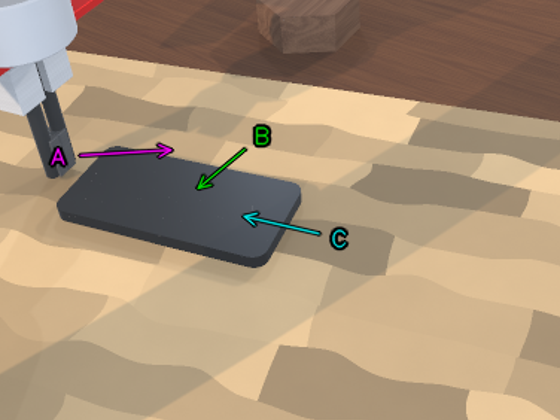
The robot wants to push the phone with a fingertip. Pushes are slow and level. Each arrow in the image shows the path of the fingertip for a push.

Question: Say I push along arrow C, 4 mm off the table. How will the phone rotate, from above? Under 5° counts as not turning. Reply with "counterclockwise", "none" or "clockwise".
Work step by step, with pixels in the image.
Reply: The push goes from (319, 233) to (244, 216).
In the image, it goes mostly left.
The center of mass is at (179, 201).
The push's line passes through the center of mass.
Pushing left, through the center of mass, slides it with almost no turn.
Answer: none
